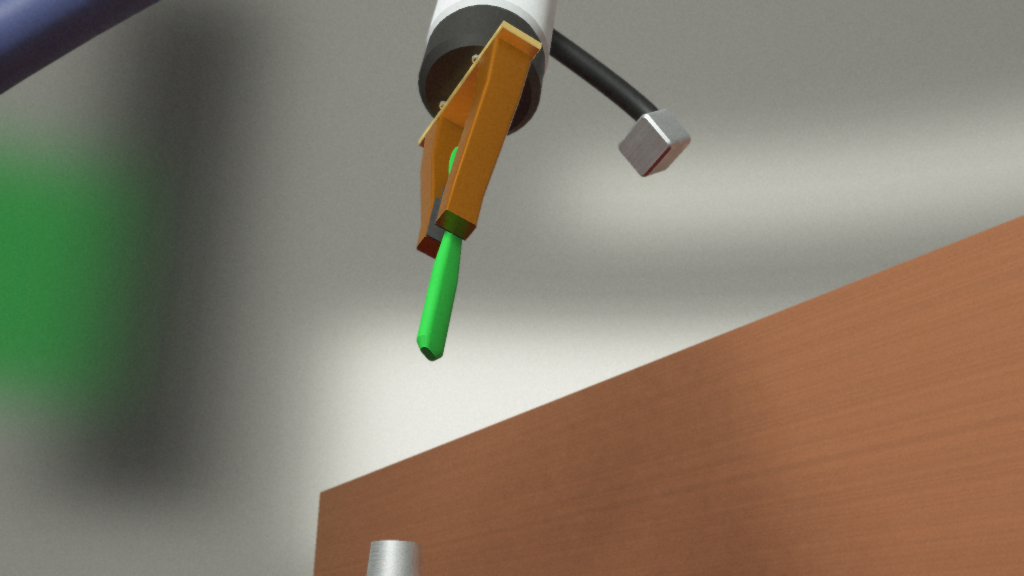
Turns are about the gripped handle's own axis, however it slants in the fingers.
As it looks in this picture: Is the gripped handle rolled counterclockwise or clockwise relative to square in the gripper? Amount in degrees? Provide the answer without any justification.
Clockwise, 28°
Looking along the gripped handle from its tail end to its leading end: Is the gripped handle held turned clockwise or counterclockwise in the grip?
Counterclockwise
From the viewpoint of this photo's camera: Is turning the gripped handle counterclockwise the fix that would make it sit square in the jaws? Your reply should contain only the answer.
Yes
